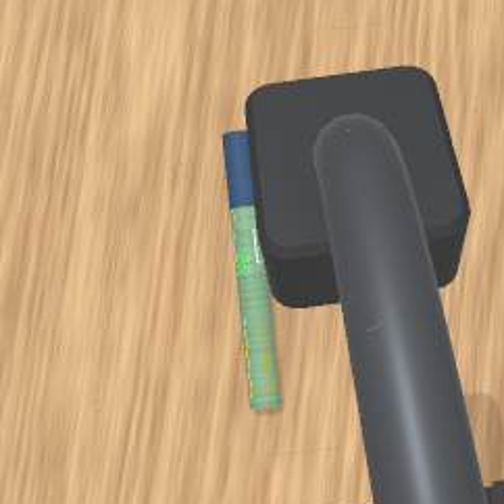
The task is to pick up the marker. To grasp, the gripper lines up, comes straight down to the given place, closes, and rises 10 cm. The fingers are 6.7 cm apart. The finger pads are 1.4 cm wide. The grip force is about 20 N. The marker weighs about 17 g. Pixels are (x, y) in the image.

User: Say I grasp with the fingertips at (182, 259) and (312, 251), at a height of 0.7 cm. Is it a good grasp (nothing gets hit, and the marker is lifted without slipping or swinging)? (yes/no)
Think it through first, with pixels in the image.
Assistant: Way in: clear.
The fingers overlap it by 0.9 cm from their tips.
Width at the pads: 1.6 cm
Once gripped, the pads press on it head-on.
Weight: about 17 g
Center of mass: (250, 265), 0.5 cm horizontally from the middle of where it's gripped
The pads can hold that.
Answer: yes
